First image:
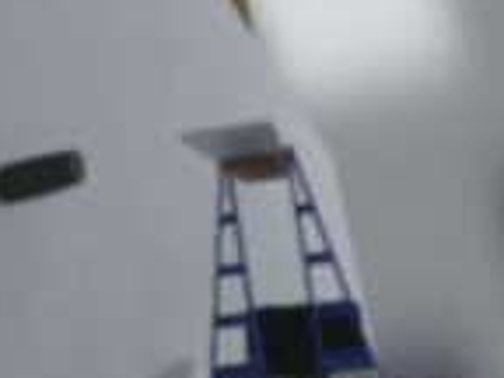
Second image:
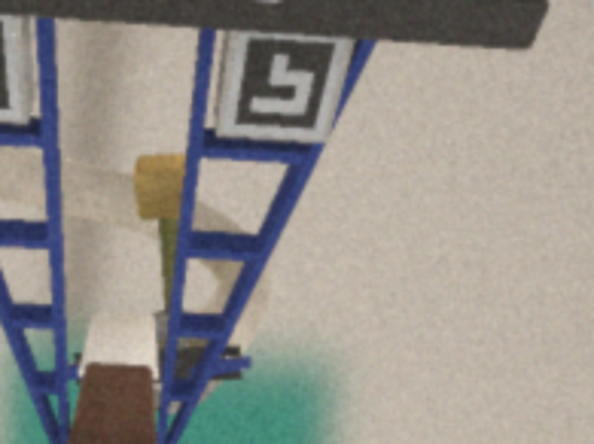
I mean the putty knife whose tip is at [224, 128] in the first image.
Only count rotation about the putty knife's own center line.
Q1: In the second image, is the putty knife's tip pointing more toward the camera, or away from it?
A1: away
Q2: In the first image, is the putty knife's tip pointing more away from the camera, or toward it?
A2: toward
